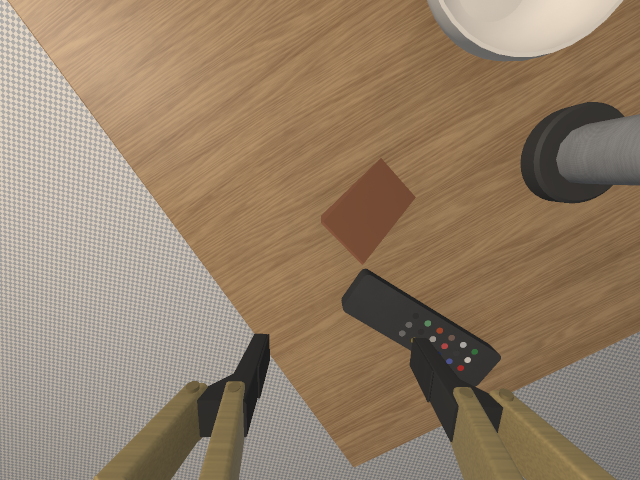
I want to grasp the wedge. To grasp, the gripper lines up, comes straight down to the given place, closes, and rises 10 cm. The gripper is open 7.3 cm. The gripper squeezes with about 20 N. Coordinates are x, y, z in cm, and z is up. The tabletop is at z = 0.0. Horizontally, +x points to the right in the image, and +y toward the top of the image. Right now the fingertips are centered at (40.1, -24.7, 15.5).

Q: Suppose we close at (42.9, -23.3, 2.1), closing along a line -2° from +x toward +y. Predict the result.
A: It slips out as the fingers close.
